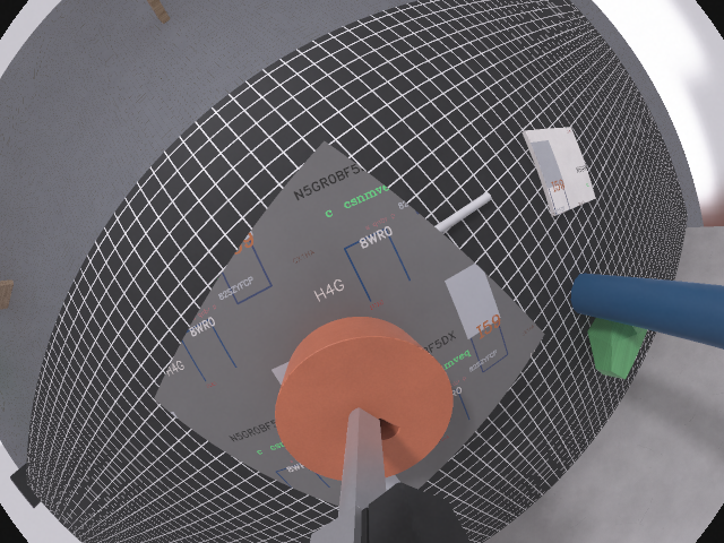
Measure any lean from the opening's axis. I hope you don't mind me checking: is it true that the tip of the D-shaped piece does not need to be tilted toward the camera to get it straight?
No

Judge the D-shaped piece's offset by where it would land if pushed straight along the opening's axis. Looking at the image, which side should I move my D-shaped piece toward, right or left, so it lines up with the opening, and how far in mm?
Right, 6.2 mm

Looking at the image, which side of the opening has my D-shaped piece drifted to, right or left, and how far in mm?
Left, 6.2 mm

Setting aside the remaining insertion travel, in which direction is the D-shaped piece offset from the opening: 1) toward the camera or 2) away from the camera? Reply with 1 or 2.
1

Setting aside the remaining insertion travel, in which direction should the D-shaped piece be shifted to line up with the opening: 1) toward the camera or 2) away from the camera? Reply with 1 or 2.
2

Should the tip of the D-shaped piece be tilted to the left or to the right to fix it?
The tip should be tilted to the left.

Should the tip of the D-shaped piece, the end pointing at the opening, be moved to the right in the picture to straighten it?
No
